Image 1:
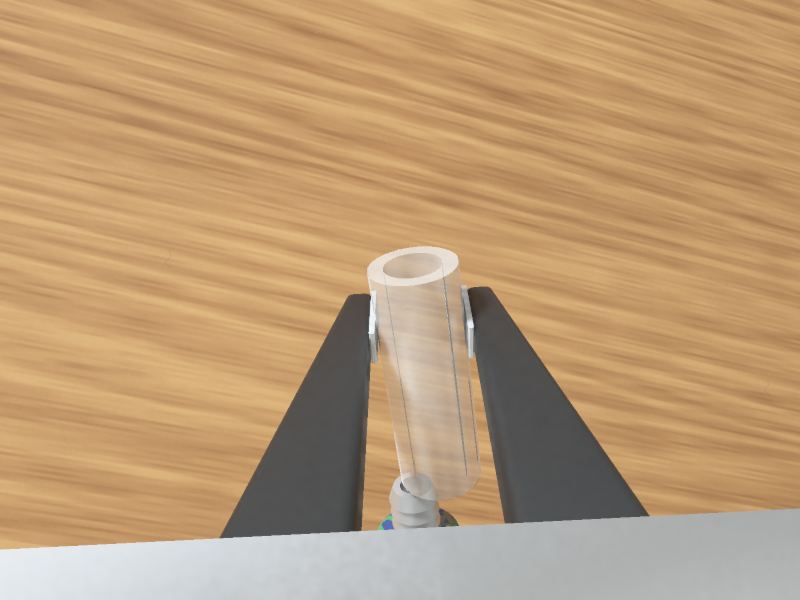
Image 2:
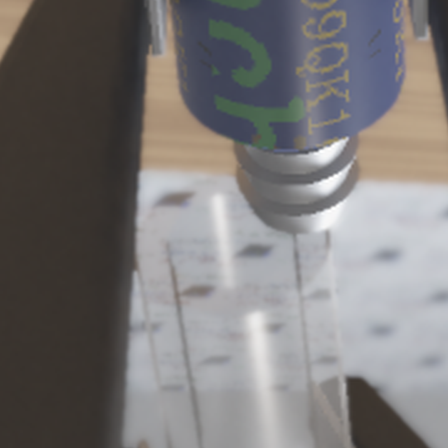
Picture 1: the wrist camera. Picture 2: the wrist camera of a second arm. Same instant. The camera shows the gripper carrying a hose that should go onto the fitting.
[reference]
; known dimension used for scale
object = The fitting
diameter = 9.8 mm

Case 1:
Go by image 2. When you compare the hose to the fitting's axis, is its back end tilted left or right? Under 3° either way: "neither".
neither
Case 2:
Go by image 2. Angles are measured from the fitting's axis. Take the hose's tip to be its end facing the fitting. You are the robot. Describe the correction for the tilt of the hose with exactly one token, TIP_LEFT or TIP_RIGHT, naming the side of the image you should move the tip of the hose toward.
TIP_RIGHT
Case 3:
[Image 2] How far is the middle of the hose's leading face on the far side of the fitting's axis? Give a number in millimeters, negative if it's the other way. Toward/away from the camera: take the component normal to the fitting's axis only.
-1.7
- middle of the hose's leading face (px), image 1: (441, 474)
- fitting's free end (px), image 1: (412, 484)
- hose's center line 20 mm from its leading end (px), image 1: (429, 388)
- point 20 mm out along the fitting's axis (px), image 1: (402, 400)
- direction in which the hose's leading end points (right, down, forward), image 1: [0.13, 0.89, 0.45]
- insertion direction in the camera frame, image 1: [0.10, 0.89, 0.45]
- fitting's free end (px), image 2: (299, 199)
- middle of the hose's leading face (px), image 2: (231, 239)
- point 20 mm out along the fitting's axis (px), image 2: (310, 376)
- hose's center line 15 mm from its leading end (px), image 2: (249, 370)
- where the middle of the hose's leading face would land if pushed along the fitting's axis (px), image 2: (229, 220)
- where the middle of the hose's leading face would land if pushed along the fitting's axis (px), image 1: (441, 481)
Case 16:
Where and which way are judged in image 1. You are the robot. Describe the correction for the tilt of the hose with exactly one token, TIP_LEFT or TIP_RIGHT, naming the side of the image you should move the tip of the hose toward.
TIP_LEFT
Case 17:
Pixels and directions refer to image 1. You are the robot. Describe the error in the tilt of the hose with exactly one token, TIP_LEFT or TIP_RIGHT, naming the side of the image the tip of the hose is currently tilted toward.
TIP_RIGHT
